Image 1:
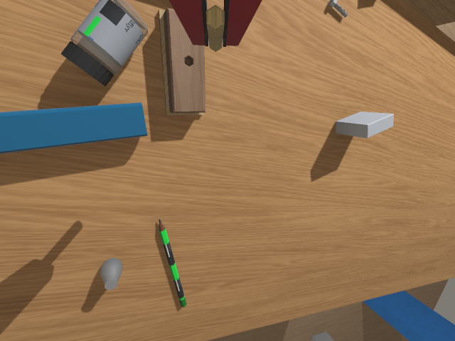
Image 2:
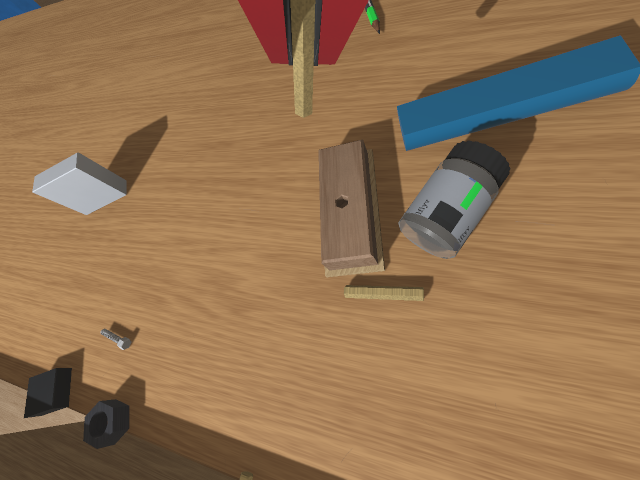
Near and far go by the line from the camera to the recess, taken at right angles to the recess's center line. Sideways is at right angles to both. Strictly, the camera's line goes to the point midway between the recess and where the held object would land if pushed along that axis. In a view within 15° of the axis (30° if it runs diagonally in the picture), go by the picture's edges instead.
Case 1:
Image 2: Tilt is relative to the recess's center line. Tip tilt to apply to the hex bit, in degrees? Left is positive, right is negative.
-19.7°

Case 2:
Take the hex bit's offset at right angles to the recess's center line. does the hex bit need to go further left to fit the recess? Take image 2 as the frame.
yes
